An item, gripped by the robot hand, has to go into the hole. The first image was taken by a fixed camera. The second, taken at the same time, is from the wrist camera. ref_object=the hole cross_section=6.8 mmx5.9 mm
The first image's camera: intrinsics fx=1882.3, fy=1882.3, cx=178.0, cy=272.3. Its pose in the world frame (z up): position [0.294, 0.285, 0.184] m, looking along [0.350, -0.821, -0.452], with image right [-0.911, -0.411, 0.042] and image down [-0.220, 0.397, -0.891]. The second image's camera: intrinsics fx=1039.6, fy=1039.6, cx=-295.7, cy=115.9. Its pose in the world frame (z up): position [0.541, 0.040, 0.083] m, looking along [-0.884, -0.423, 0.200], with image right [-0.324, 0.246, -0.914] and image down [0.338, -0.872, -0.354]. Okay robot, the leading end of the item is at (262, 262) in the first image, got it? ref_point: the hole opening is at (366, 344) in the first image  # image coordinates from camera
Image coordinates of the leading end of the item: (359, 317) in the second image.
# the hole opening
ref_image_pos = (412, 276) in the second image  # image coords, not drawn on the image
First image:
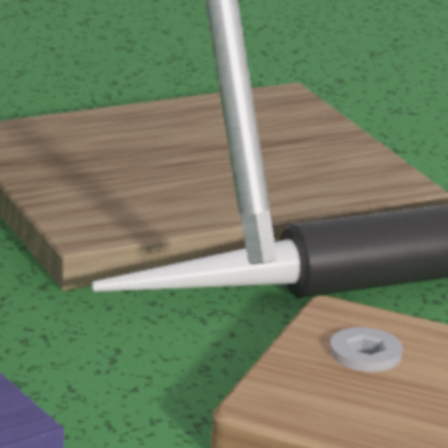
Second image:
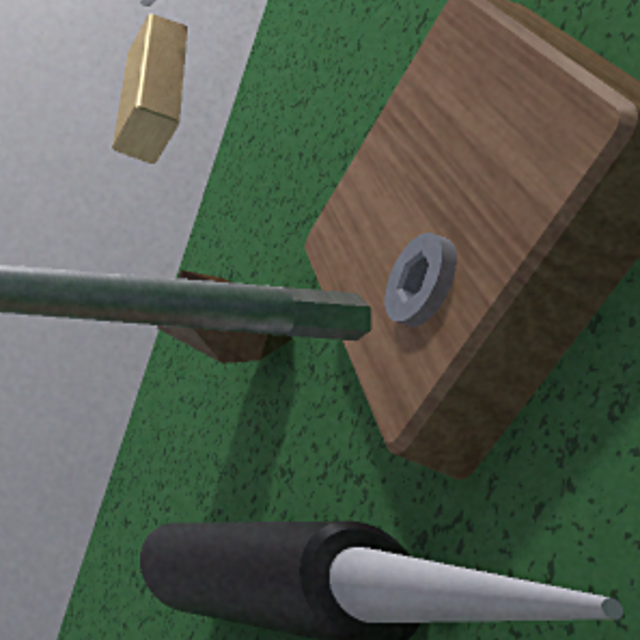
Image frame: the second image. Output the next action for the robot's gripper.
Tilt the item's back end 15.8 degrees toward the top of the picture and 12.8 degrees to the far side, pivoting on its tip. Shift the item 7.6 mm toward the top of the picture and 20.7 mm to the far side. Then push it straight in.
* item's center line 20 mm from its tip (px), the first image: (246, 159)
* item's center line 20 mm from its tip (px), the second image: (203, 304)
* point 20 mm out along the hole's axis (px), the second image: (270, 224)
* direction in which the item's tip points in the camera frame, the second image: [1.00, 0.08, 0.00]
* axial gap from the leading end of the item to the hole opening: 12.5 mm
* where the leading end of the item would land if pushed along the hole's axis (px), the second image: (463, 356)
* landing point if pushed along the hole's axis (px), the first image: (258, 319)
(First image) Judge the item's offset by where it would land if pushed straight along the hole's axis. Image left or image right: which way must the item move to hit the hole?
Image right
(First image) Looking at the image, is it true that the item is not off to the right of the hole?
Yes
